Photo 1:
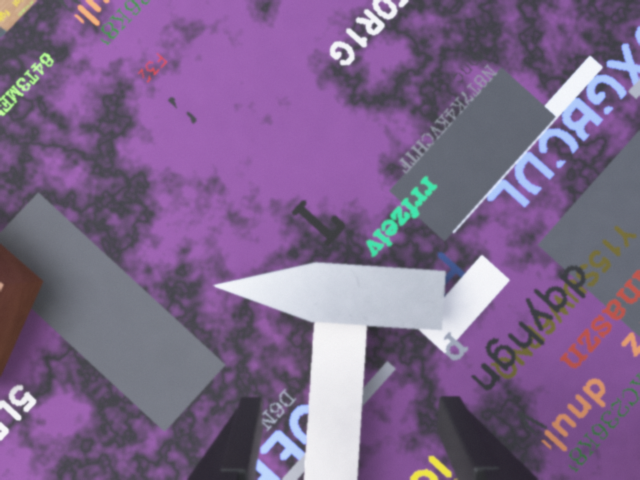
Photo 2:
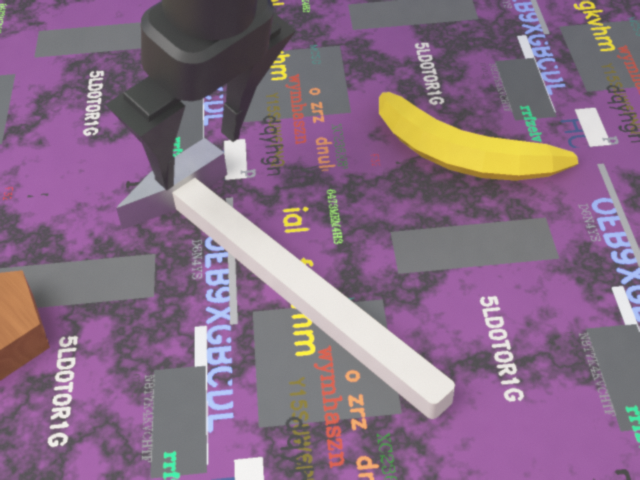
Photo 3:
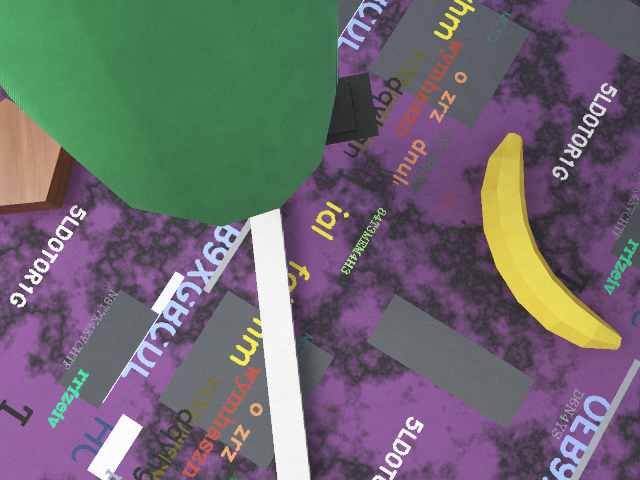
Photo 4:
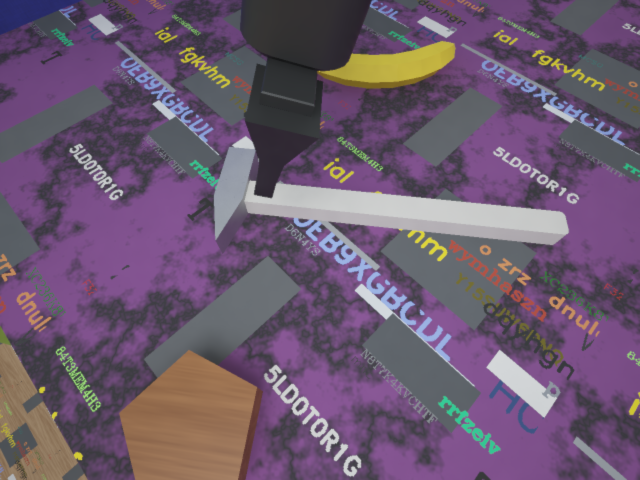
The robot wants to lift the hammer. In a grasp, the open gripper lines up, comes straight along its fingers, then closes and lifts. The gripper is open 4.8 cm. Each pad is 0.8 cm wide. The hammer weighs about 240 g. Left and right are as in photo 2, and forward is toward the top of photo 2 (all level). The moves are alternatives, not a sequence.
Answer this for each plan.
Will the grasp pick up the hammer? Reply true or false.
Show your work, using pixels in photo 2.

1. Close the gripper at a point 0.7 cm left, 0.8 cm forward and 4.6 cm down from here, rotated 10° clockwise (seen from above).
Open fingertips: [165, 219] and [228, 185]
Their height above the table: 0.5 cm
Way in: clear.
The fingers overlap it by 1.2 cm from their tips.
Width at the pads: 1.9 cm
Once gripped, the pads press on it about 5° from head-on.
Weight: about 240 g
Center of mass: [196, 196]
The pads can hold that.
Answer: true

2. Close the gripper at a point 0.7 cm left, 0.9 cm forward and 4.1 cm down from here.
Open fingertips: [168, 216] and [223, 175]
Their height above the table: 1.0 cm
Way in: clear.
The fingers overlap it by 0.6 cm from their tips.
Width at the pads: 1.8 cm
Once gripped, the pads press on it head-on.
Weight: about 240 g
Center of mass: [196, 196]
The pads can hold that.
Answer: true
